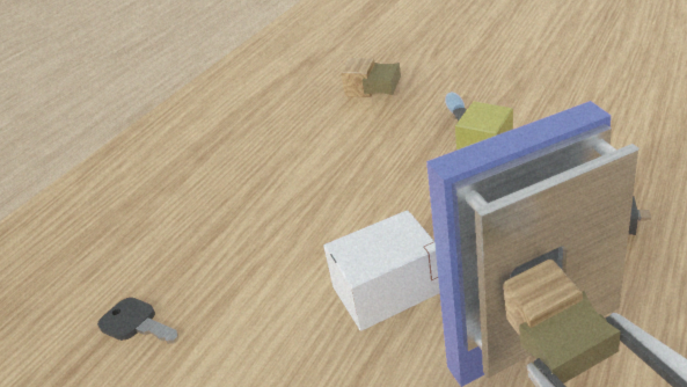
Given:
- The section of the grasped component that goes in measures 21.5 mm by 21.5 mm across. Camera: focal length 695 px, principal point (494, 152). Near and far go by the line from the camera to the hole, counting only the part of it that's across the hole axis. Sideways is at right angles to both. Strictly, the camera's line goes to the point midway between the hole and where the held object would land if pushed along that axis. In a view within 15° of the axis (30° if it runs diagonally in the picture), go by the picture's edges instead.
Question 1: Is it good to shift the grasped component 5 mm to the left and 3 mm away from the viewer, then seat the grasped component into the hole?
Not yet. That move goes the wrong way. Swing the grasped component's tail end 2.4° to the right, pivoting on its tip. Twist it 4.7° clockwise, as seen from its tail end. Move the grasped component 5 mm to the right and 3 mm away from the viewer. Then slide it straight in.
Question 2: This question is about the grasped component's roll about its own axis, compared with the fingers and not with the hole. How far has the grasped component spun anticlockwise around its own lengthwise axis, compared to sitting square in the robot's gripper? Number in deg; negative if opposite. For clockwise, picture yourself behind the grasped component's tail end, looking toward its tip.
0.0
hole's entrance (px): (538, 280)
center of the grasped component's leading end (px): (528, 288)
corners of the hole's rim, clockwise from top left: (512, 270), (565, 246), (562, 289), (512, 314)
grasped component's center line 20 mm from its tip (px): (559, 326)
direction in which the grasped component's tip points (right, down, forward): [-0.50, -0.52, 0.69]
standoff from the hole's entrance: 1 mm
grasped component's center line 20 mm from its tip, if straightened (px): (561, 324)
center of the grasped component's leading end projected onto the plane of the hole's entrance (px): (526, 286)
